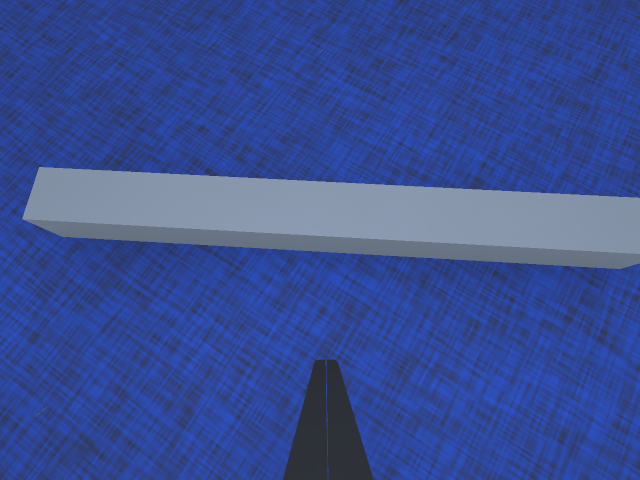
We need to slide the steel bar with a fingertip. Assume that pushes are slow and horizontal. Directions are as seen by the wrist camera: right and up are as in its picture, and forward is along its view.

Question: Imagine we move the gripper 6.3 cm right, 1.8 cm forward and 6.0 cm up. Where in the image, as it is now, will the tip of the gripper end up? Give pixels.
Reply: (509, 170)

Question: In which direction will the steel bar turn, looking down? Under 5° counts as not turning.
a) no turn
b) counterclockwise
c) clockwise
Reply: b

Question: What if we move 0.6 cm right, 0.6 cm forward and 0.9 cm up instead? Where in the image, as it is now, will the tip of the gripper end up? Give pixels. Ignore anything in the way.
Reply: (344, 327)

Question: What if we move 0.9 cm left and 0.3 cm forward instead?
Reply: (294, 358)
